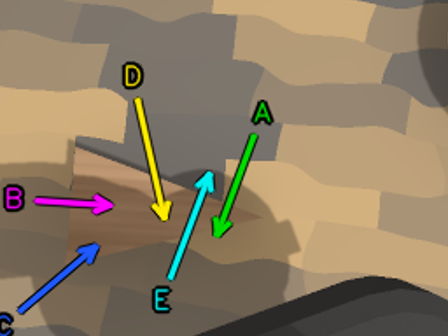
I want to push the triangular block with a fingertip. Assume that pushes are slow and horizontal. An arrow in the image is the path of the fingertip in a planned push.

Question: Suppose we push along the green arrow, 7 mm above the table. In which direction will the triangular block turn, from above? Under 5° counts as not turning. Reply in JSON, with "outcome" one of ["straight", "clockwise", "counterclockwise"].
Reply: {"outcome": "clockwise"}
